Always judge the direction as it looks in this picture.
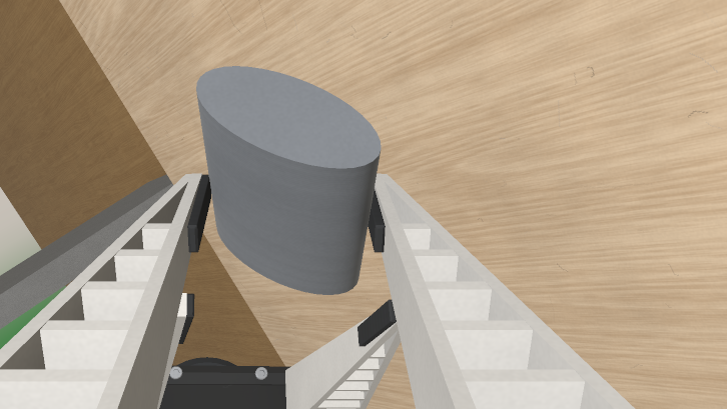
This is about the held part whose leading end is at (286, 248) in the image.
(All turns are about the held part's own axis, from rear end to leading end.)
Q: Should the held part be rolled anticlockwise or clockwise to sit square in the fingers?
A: Anticlockwise
